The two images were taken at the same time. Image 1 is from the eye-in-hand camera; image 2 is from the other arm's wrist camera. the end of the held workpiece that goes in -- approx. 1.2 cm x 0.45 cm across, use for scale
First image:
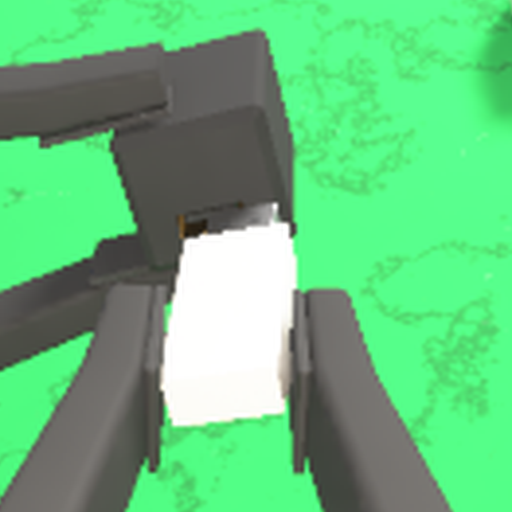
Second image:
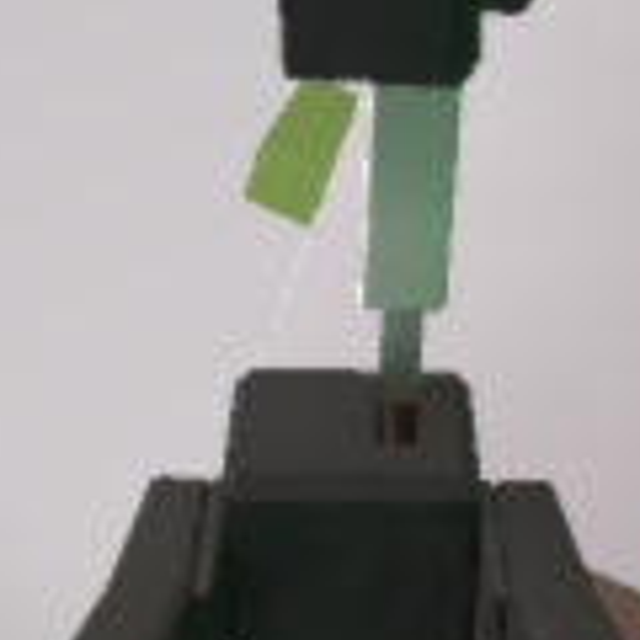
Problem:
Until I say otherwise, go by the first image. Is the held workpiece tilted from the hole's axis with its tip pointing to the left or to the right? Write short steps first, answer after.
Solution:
Tip at [244, 219]
50 mm back along its center line: [224, 383]
If it were straight, that would be at [235, 373]
The difference has a component of 10.2 px to the left
At about 6.99 px/mm, that's 10.2 / 6.99 = 1.5 mm
Its back end leans asin(1.5 / 50) = 2° that way, so its tip points to the right
Final answer: right
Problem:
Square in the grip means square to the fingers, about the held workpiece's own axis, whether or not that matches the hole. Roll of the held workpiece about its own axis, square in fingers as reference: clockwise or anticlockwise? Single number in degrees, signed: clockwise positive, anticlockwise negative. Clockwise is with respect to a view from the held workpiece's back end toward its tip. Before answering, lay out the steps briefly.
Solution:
Across its tip, its midline runs from [211, 224] to [278, 213]
Square in the fingers, that would run from [210, 217] to [278, 220]
So it's rolled about 13° anticlockwise
Final answer: -13
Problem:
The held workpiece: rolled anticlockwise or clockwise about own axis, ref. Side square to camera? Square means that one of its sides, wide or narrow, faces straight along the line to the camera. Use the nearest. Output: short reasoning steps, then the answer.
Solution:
Across its tip, its midline runs from [211, 224] to [278, 213]
Square to the camera, that would run from [210, 215] to [278, 223]
So it's rolled about 18° anticlockwise
Final answer: anticlockwise
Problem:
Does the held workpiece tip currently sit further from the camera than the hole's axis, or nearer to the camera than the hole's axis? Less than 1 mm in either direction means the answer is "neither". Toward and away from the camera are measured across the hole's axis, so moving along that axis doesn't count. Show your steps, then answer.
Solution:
The first image: tip at [244, 219], hole at [212, 220]
The second image: tip at [399, 377], hole at [397, 417]
Let g be the gap along the axis, d the offset away from the first image's camera, and s the offset to the right in the first image
s ≈ 5.6 mm
In the first image it looks -0.8 mm out along the axis: 0.44 g + 0.9 d - 0.03 s = -0.8
In the second image it looks 4.4 mm out along the axis: 0.89 g - 0.14 d + 0.44 s = 4.4
Solving: g = 1.9 mm, d = -1.6 mm
Final answer: nearer
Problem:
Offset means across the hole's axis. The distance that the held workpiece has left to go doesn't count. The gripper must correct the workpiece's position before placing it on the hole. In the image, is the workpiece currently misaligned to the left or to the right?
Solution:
To the right
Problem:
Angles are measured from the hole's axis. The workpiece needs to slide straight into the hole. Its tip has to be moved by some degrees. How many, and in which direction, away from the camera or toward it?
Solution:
2 degrees, away from the camera.
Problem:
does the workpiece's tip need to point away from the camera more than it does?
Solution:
yes
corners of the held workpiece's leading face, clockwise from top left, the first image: [208, 213], [275, 202], [280, 224], [214, 235]
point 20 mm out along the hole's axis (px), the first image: [206, 274]
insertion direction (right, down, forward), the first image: [0.06, -0.55, 0.84]
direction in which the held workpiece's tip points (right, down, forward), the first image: [0.09, -0.57, 0.81]
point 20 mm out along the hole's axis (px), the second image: [402, 241]
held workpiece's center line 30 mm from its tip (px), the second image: [414, 111]
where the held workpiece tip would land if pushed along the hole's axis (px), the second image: [398, 392]
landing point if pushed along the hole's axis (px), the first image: [244, 214]
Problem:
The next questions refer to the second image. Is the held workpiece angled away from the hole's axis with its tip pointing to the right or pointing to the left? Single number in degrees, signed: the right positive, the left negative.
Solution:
-2
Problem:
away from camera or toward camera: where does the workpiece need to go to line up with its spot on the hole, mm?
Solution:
toward camera, 5.9 mm
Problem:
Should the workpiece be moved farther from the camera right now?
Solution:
No
